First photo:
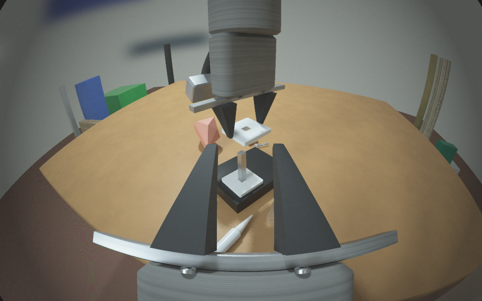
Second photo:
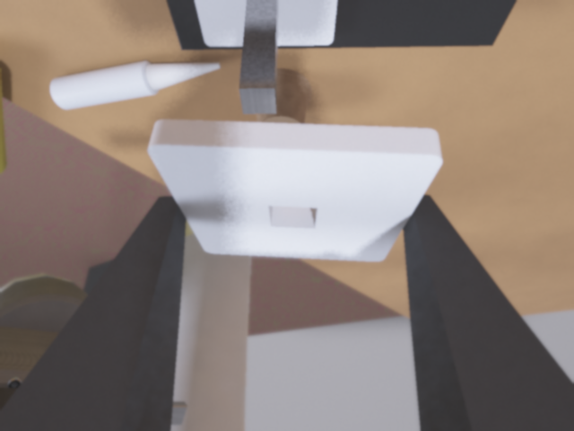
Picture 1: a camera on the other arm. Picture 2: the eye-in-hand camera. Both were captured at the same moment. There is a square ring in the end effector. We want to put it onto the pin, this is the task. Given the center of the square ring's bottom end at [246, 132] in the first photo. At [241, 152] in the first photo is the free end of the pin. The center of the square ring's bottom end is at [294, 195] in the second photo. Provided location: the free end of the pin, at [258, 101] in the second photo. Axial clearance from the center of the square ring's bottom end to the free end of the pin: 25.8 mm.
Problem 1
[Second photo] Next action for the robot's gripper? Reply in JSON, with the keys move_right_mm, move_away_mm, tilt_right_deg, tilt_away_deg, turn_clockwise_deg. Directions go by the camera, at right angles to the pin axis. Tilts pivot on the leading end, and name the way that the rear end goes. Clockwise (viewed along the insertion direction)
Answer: {"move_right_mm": -8.3, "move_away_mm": 1.0, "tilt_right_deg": 3, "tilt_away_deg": -1, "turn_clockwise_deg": 0}
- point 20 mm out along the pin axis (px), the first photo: [241, 138]
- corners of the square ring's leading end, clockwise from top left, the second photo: [151, 117], [442, 127], [381, 242], [209, 234]
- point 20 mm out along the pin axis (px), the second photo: [254, 172]
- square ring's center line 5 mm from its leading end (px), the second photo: [293, 217]
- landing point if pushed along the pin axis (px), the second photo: [293, 99]
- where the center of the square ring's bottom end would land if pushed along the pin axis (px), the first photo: [246, 149]
